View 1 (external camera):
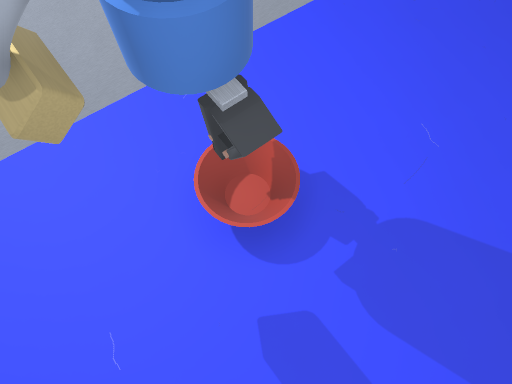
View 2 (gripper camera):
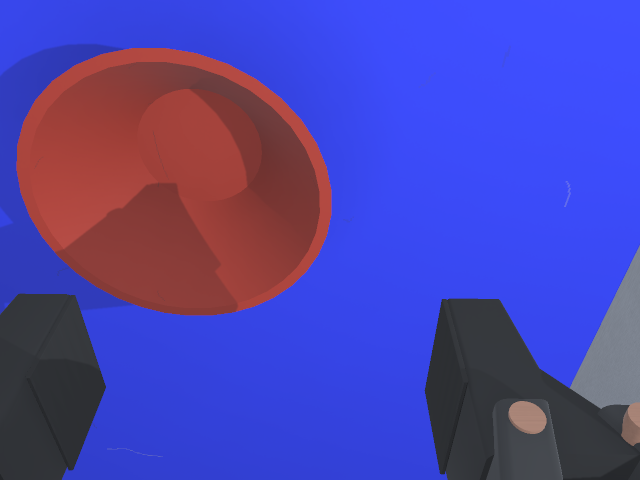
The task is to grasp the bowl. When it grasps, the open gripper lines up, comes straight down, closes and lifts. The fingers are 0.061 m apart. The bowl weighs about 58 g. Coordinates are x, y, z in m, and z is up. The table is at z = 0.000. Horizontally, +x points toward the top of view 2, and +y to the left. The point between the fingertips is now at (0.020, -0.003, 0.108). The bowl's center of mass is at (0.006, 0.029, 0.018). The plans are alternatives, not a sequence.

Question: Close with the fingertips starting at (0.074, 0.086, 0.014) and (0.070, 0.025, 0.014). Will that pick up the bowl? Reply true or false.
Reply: false

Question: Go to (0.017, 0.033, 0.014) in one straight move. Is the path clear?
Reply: No

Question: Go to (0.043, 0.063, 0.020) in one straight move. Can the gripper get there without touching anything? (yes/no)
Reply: no
